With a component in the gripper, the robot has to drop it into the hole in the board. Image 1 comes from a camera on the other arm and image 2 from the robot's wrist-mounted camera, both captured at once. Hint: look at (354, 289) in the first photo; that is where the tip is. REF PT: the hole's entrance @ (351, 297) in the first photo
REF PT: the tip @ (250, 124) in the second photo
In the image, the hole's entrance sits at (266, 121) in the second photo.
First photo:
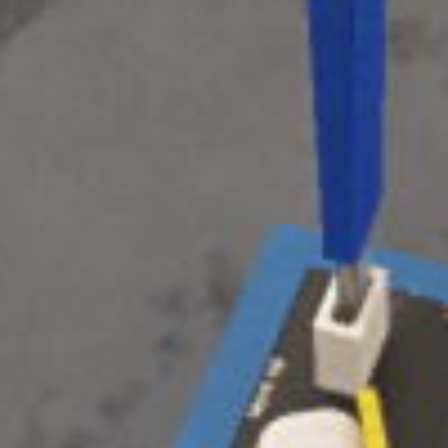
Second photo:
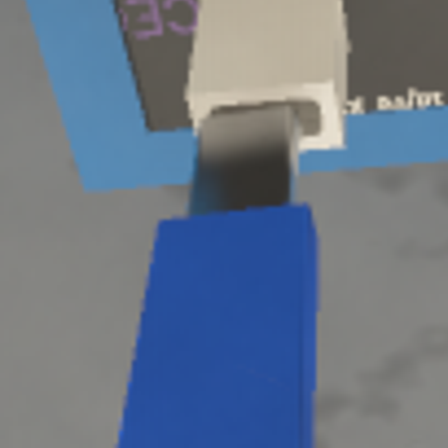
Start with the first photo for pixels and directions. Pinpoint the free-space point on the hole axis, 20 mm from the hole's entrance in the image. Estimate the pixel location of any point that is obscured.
(349, 207)
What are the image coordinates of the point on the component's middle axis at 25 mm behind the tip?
(352, 173)
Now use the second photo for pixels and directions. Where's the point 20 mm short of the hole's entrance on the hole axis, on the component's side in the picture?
(251, 280)
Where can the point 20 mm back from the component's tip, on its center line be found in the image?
(233, 283)
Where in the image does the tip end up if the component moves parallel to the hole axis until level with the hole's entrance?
(250, 122)
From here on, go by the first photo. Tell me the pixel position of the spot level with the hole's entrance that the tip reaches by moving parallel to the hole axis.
(354, 290)
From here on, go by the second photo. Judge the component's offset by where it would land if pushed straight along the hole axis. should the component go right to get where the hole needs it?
yes
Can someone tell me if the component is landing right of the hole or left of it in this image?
It's landing left of it.
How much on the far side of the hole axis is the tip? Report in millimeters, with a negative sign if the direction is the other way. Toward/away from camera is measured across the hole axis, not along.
0.4
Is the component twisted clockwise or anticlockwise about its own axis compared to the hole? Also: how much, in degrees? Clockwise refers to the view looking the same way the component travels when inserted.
Anticlockwise, 2 deg
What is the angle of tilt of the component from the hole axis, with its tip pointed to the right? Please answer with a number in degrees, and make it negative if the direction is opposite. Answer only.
0
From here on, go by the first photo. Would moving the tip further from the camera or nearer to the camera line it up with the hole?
Nearer
